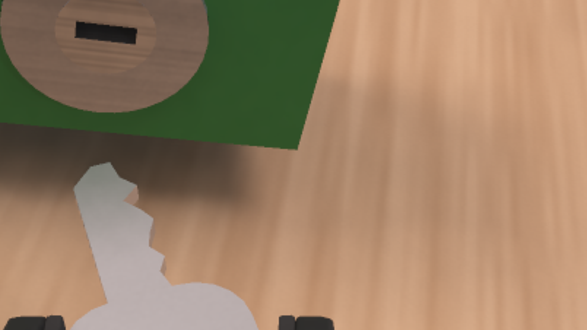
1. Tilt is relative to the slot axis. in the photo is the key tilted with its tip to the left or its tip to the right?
left
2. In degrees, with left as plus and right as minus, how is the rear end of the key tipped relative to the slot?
-14°
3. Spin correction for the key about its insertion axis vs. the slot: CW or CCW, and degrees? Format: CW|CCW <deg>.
CW 12
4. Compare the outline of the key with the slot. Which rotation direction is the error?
Counterclockwise
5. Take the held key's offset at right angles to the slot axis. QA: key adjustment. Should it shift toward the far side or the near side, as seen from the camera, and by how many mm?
Near side, 3.4 mm
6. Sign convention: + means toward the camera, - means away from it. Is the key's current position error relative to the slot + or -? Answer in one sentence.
The error is -.
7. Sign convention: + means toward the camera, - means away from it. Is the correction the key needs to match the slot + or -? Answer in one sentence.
The correction is +.
